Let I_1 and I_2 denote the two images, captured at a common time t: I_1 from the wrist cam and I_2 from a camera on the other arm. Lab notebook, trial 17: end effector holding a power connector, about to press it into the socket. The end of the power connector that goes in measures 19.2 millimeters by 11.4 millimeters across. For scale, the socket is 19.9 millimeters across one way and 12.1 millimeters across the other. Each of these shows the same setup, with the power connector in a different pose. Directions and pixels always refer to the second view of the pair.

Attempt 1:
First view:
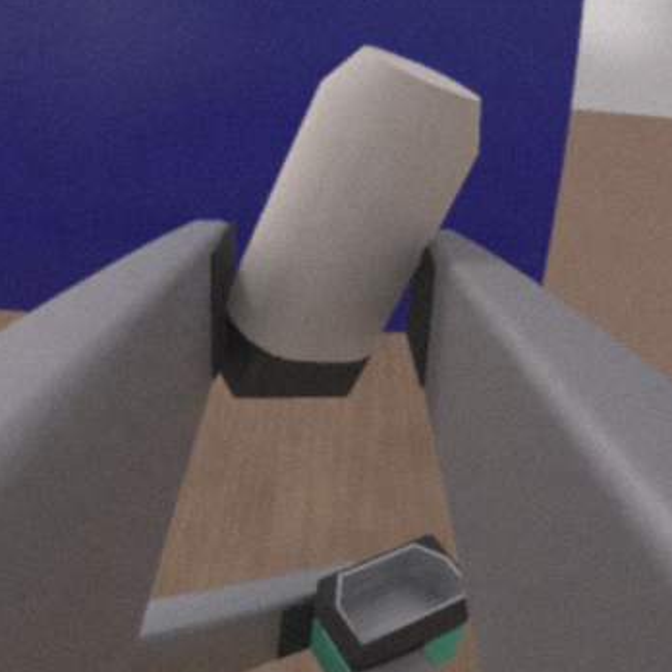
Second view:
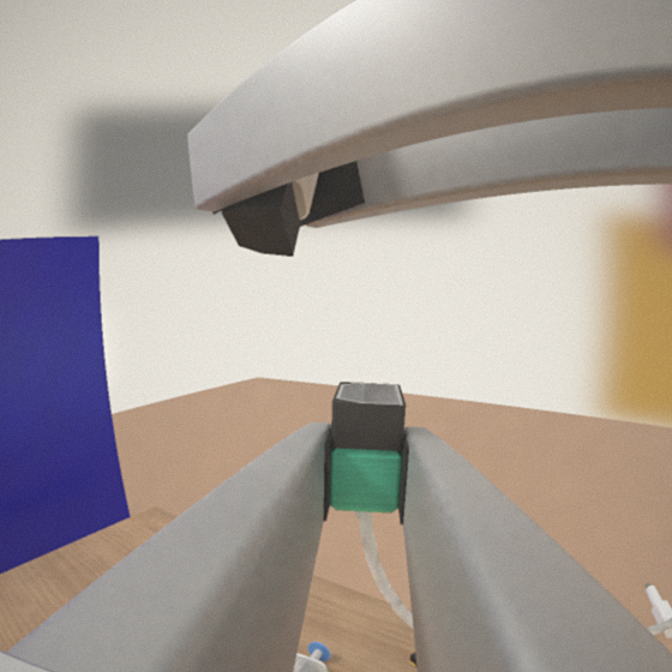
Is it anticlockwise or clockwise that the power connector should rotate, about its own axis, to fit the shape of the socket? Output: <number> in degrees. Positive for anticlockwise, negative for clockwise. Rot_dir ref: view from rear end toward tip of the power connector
-1

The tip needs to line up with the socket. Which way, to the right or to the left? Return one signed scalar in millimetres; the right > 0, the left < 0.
23.5

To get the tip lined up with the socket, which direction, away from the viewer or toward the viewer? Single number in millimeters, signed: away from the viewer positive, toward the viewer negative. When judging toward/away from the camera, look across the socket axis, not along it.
8.5
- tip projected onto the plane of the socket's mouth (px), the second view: [256, 399]
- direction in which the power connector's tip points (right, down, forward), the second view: [-0.15, 0.98, -0.08]

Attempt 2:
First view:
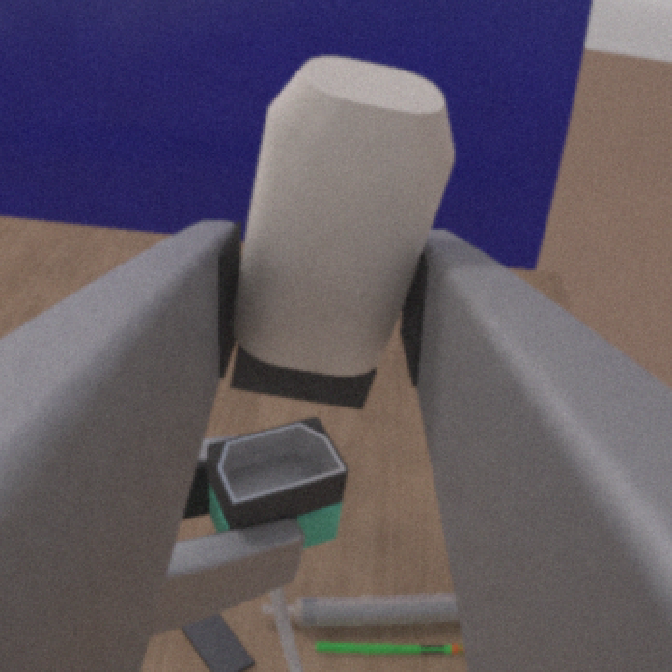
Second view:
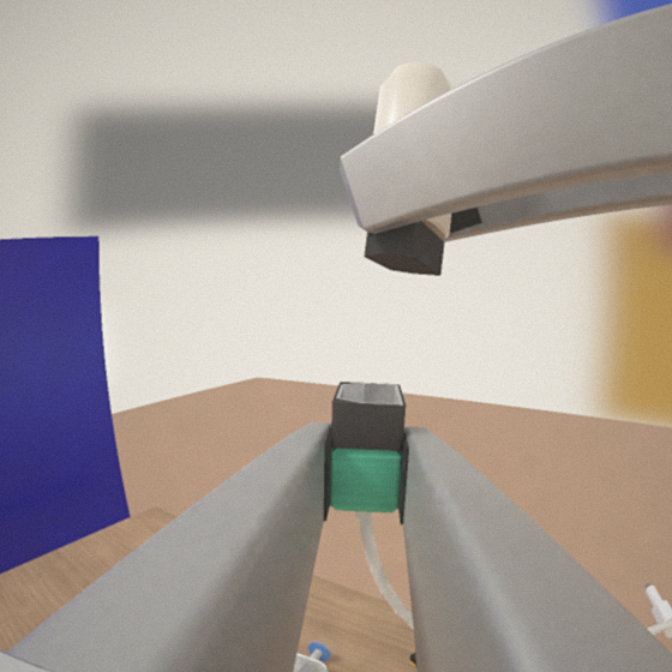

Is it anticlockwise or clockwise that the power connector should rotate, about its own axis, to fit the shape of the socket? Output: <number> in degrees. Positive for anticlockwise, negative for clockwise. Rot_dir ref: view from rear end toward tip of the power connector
26

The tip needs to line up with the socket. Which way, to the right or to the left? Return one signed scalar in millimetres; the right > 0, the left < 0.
-5.6

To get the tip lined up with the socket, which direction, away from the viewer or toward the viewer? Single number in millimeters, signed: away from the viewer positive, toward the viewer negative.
-0.4
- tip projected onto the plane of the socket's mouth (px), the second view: [395, 393]
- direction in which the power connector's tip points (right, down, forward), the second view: [-0.12, 0.98, 0.17]
